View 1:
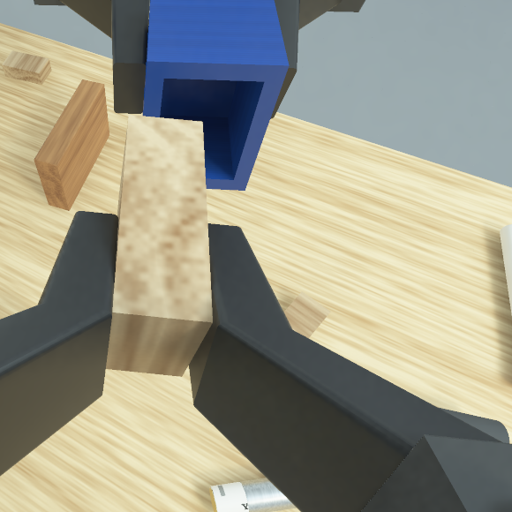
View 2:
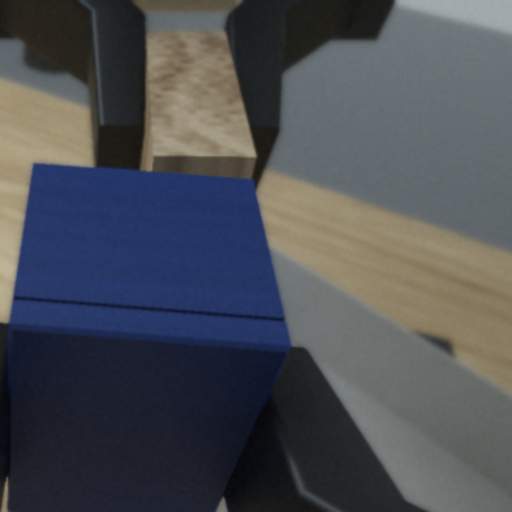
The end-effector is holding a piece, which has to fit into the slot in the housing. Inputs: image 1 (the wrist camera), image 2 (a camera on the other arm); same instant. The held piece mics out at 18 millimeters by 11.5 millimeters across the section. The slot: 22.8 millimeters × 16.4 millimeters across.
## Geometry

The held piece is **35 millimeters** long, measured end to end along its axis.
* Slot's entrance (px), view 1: [202, 134]
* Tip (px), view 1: [156, 160]
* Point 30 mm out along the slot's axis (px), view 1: [209, 270]
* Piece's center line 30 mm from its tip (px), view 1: [152, 317]
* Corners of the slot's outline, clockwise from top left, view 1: [163, 78], [264, 81], [233, 180], [153, 176]
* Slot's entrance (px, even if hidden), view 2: [123, 280]
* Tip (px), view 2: [193, 222]
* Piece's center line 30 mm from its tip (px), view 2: [179, 106]
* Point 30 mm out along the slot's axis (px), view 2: [122, 147]
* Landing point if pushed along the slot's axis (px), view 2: [199, 272]
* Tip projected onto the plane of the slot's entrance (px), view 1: [157, 123]
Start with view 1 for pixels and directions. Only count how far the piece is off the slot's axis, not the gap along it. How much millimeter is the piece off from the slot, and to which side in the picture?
8.0 mm to the left
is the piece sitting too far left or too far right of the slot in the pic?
too far left
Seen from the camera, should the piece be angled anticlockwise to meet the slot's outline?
Yes
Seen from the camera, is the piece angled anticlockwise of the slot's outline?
No
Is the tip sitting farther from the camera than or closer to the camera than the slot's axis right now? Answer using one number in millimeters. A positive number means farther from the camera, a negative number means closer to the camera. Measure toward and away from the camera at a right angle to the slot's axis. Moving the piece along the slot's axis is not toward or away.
-3.2
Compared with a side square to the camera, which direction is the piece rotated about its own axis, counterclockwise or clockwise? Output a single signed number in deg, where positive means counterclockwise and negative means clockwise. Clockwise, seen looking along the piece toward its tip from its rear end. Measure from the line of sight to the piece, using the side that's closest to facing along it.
-7.3
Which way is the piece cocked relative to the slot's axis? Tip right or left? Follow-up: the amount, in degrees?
0.0°
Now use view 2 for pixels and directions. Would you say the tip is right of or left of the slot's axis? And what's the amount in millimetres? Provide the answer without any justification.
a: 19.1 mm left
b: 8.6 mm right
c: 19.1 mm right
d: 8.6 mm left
b
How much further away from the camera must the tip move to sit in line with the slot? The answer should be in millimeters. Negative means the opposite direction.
0.2
